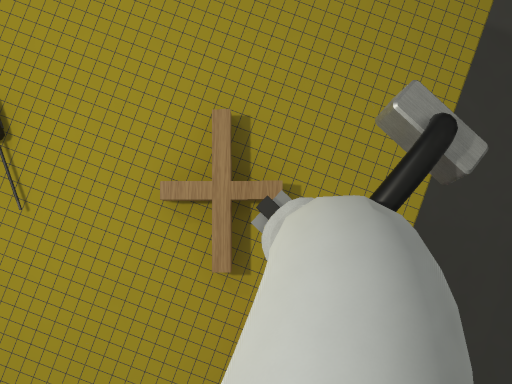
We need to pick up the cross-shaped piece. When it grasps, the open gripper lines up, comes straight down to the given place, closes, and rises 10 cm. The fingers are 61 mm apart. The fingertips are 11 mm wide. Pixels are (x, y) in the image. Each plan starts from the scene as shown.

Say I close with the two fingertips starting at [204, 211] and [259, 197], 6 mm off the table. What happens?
A finger hits the cross-shaped piece on the way in.

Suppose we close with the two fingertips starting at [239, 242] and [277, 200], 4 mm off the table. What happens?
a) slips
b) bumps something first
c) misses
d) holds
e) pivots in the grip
b
